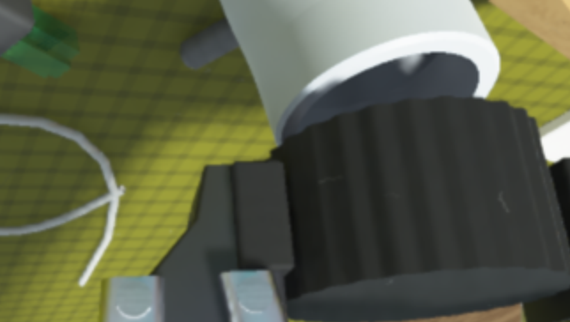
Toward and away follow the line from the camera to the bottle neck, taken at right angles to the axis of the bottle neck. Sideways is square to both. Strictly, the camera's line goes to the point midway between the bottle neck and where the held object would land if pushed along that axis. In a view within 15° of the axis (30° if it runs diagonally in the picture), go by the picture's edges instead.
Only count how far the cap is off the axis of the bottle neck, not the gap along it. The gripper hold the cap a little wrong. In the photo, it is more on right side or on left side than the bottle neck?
Left side

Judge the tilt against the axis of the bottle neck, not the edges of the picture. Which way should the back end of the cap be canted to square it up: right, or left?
It should be canted right.

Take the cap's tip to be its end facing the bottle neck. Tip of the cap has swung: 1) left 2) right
2

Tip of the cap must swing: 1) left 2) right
1

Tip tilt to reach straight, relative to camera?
2.8° away from the camera.

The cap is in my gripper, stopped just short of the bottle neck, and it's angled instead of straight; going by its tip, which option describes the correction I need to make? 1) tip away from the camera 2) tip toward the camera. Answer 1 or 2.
1

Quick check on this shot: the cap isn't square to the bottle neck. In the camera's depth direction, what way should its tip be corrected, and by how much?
Away from the camera, 2.8°

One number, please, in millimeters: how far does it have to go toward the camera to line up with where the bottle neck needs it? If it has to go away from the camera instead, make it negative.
+3 mm

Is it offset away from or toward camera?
Away

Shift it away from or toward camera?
Toward
